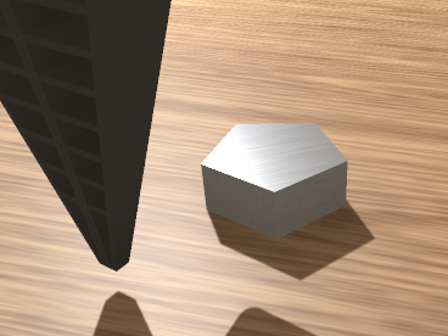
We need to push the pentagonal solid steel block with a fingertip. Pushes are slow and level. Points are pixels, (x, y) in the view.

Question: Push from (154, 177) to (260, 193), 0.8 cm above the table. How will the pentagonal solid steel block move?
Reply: It slides, and turns counterclockwise by about 30° (seen from above).
